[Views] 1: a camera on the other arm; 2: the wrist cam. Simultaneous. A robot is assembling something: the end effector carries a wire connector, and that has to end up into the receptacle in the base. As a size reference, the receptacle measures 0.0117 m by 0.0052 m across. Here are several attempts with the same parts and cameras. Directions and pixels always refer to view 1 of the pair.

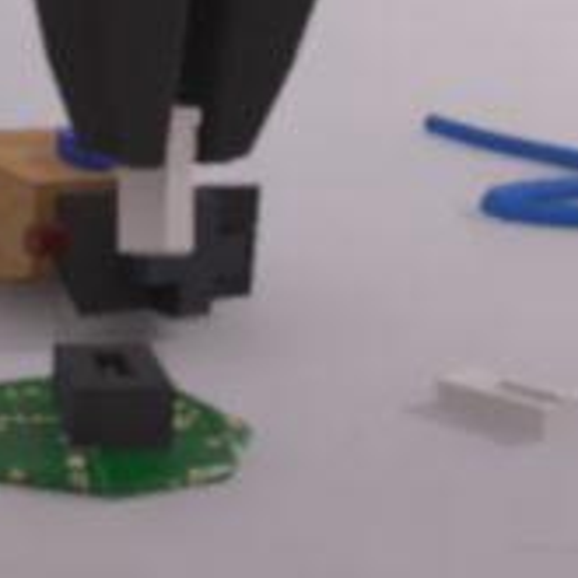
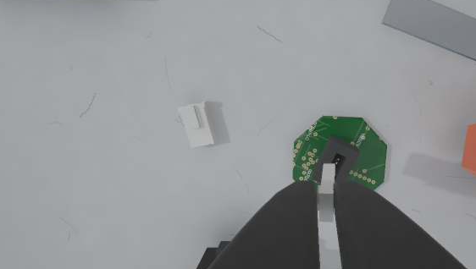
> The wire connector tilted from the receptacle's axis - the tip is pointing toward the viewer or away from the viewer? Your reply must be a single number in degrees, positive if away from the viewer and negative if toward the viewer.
-14
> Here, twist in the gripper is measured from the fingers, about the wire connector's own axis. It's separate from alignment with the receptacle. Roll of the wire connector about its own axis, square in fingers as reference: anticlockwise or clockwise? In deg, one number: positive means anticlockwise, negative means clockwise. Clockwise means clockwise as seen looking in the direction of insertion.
+1
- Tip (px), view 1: (154, 252)

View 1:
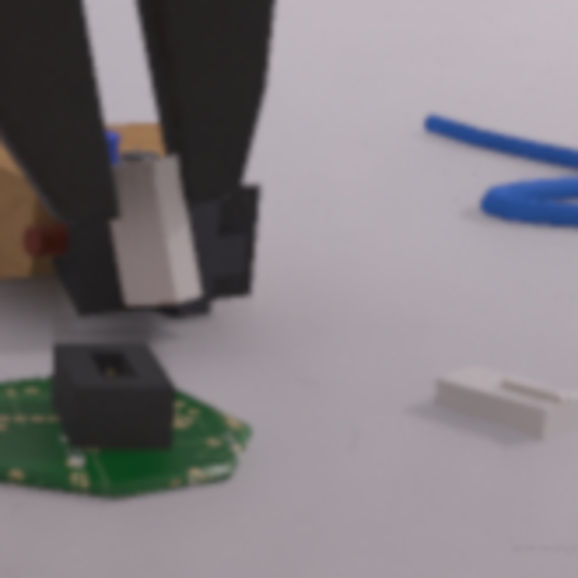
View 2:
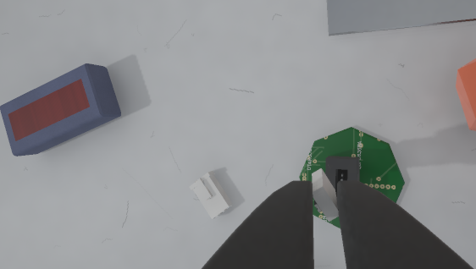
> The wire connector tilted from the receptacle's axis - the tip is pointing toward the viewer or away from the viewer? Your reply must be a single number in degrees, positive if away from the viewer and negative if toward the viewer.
-9
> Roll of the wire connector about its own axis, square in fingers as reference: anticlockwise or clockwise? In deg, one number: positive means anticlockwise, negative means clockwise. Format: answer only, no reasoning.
+31
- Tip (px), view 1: (163, 301)

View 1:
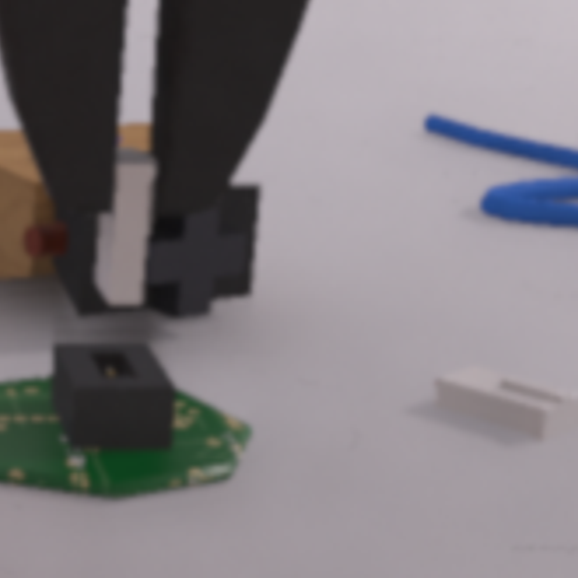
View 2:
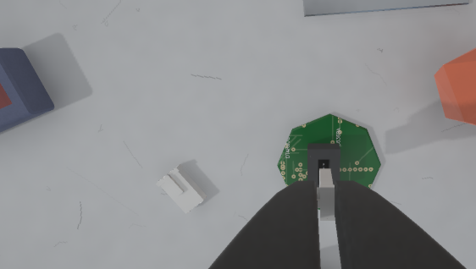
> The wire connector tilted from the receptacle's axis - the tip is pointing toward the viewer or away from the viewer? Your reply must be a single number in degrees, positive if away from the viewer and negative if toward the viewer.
0
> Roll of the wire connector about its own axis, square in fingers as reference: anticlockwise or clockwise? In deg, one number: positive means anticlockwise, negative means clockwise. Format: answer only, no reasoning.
0
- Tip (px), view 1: (118, 294)

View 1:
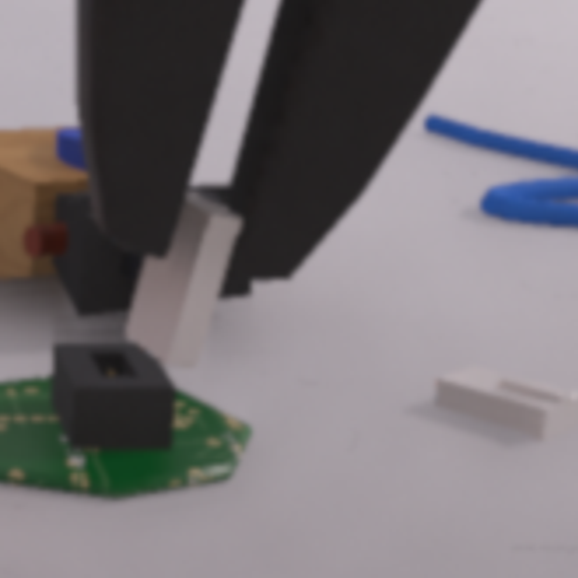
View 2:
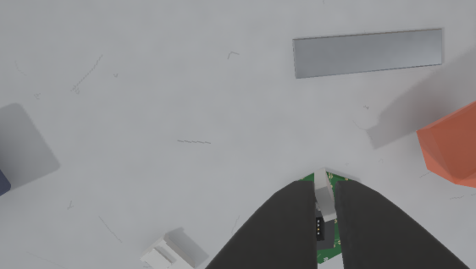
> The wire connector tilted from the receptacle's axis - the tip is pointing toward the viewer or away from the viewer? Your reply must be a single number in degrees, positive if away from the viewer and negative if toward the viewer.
-2
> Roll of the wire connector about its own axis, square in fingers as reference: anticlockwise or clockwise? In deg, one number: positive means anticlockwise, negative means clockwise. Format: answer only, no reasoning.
+19
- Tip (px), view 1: (159, 352)
